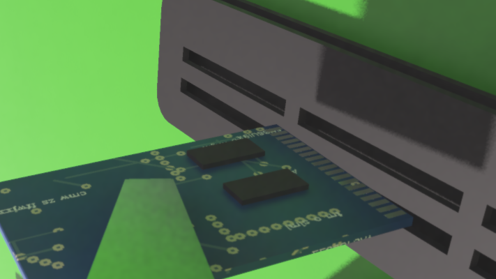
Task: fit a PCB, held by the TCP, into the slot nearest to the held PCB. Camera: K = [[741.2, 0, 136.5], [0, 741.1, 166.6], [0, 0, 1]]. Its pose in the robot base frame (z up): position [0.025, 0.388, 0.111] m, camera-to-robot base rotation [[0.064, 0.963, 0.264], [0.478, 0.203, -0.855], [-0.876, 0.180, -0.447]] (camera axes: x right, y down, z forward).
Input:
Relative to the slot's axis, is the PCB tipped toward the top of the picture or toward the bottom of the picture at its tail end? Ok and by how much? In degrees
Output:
0°
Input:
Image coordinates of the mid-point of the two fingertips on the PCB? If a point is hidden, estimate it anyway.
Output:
(149, 199)
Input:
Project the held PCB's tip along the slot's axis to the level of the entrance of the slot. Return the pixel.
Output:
(379, 158)
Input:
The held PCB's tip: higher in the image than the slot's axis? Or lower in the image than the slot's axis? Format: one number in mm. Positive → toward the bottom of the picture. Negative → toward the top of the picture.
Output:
1.2
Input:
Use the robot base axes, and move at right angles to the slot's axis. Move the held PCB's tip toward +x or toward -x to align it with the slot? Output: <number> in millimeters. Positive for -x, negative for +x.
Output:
0.4
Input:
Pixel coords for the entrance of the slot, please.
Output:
(370, 154)
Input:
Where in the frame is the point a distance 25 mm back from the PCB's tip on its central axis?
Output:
(216, 197)
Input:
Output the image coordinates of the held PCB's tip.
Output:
(337, 168)
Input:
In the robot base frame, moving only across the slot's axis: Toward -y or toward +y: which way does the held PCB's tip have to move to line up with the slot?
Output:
-y
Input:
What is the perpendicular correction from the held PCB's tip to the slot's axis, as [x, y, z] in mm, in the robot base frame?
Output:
[-0.4, -2.4, 0.0]
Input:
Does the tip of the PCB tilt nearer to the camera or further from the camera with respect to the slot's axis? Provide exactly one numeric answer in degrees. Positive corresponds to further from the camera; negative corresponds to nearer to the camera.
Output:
-7
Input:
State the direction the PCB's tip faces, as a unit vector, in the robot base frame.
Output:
[-0.04, 0.11, -0.99]
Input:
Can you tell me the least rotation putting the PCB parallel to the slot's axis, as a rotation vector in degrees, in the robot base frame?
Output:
[-6, -2, 0]
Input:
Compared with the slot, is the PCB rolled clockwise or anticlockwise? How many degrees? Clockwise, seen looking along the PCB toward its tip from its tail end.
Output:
0°
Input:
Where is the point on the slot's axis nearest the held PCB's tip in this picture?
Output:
(328, 164)
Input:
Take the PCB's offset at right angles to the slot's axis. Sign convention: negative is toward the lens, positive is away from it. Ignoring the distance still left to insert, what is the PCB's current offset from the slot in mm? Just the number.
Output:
-2.1
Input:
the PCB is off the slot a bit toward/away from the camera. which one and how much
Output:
toward, 2.1 mm
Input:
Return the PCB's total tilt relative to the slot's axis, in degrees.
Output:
7
